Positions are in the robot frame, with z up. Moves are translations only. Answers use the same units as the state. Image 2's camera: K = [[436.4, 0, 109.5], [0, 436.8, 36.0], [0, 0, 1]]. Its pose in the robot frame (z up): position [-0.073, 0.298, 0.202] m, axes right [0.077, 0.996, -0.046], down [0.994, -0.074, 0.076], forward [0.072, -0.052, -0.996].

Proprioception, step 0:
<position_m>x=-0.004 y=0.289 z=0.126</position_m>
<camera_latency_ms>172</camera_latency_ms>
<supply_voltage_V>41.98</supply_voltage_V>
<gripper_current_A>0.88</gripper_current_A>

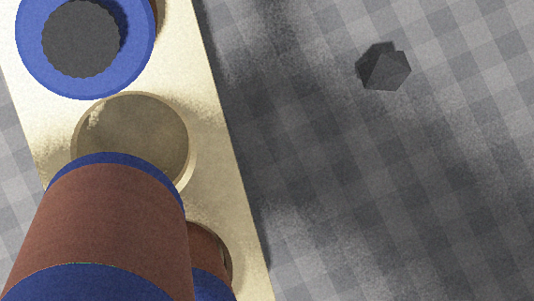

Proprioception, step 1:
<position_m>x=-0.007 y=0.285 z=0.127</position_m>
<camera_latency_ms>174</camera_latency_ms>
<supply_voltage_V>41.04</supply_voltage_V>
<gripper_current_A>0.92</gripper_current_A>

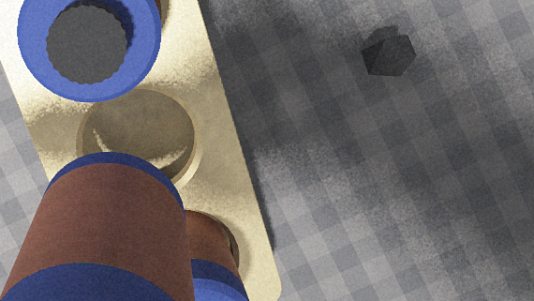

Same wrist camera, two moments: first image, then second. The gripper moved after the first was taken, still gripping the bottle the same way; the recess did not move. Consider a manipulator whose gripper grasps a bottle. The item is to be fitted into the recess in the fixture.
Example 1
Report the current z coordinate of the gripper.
0.127
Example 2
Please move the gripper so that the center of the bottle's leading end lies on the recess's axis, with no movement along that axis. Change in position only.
x=0.000 y=0.010 z=0.000
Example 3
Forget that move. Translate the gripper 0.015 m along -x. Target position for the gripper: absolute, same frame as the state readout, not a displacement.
x=-0.022 y=0.285 z=0.127
